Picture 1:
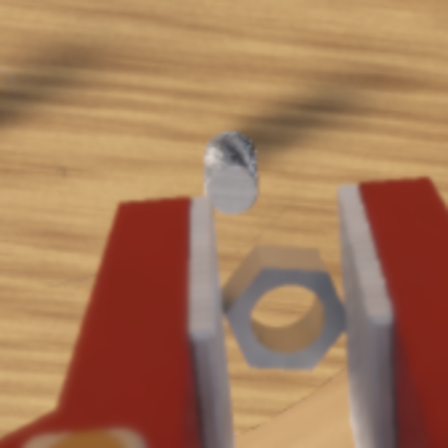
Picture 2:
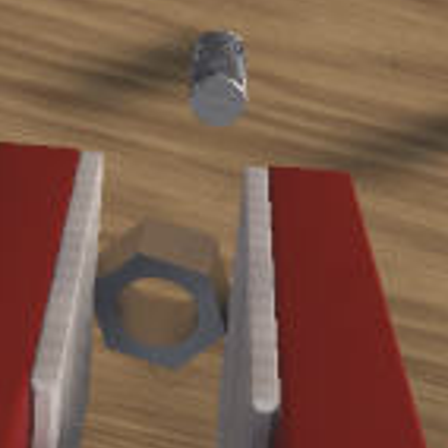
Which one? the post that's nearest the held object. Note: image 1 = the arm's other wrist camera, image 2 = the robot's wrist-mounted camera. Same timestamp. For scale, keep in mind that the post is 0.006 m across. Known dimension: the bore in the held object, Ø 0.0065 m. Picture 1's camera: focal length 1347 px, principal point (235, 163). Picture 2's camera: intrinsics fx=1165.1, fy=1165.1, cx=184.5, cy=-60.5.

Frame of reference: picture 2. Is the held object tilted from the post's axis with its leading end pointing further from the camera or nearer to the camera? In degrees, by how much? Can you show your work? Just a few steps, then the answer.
Leading end at (166, 270)
10 mm back along its center line: (146, 357)
If it were straight, that would be at (159, 358)
The difference has a component of 0.7 px further from the camera
At about 11.02 px/mm, that's 0.7 / 11.02 = 0.1 mm
Its rear end leans asin(0.1 / 10) = 1° that way, so its leading end points nearer to the camera
So: Nearer, 1°
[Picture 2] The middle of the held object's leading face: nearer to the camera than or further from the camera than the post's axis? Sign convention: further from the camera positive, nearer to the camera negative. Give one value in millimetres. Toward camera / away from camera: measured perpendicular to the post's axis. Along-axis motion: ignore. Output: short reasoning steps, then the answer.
Picture 2: leading end at (166, 270), post at (218, 102)
Picture 1: leading end at (279, 294), post at (231, 190)
Let g be the gap along the axis, d the offset away from picture 2's camera, and s the offset to the right in picture 2
s ≈ -3.9 mm
In picture 2 it looks 13.5 mm out along the axis: 0.49 g + 0.87 d + 0.03 s = 13.5
In picture 1 it looks 9.4 mm out along the axis: 0.38 g - 0.92 d + 0.07 s = 9.4
Solving: g = 26.8 mm, d = 0.6 mm
So: +0.6
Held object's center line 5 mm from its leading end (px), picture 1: (287, 319)
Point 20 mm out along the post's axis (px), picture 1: (235, 271)
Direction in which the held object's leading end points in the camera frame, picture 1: [-0.12, -0.34, 0.93]
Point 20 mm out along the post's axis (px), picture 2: (215, 218)
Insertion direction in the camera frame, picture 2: [0.04, -0.37, 0.93]
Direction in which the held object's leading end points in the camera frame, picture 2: [0.13, -0.37, 0.92]
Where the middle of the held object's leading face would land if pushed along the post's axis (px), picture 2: (180, 105)
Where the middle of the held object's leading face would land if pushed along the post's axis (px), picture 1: (266, 182)
